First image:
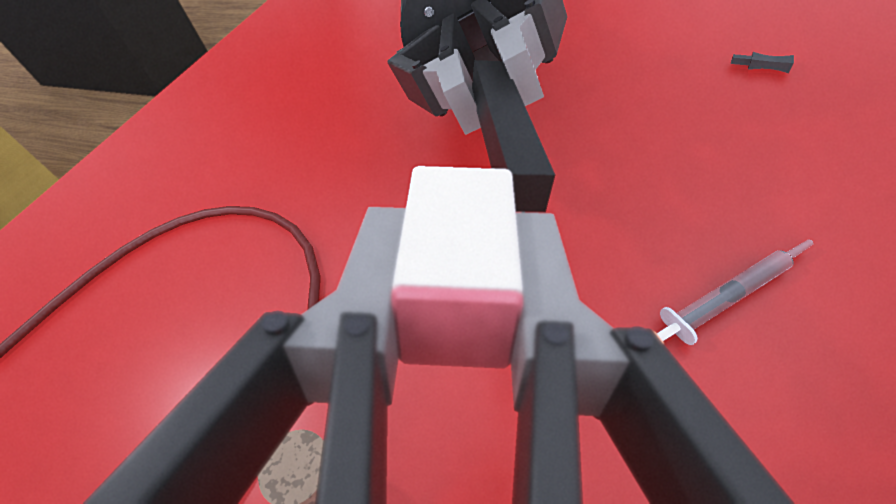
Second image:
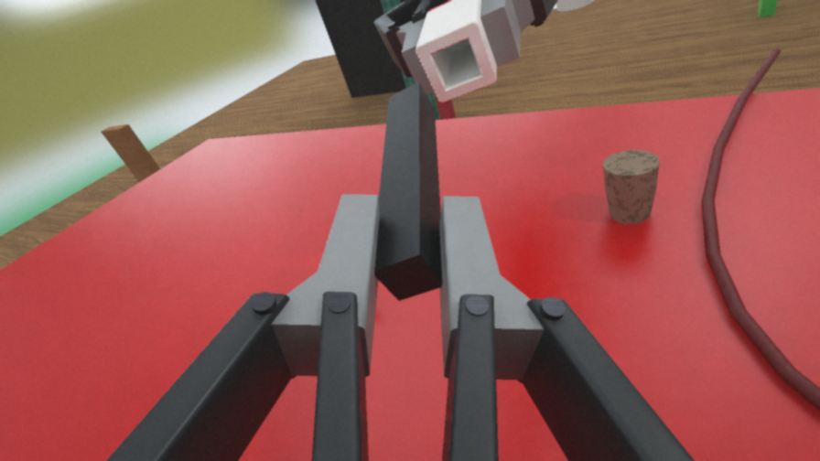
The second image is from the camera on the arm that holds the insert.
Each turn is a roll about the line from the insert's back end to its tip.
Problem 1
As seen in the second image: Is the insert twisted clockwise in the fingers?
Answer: No
